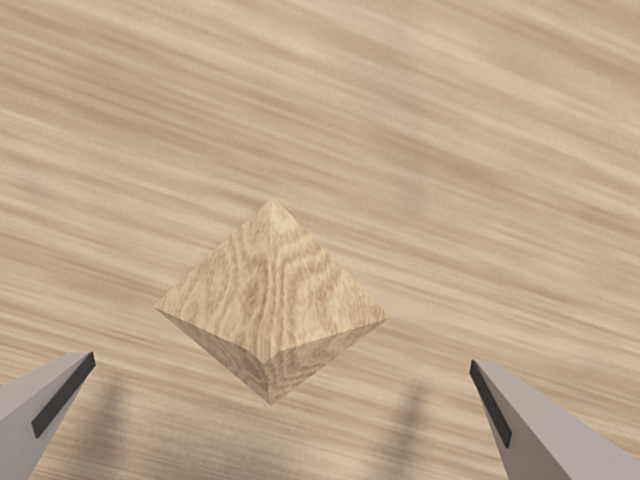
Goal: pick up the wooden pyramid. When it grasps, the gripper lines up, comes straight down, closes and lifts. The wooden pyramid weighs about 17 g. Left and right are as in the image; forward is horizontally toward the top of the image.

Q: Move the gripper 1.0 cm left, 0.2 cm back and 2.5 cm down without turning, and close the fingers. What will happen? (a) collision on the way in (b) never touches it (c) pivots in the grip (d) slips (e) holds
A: d
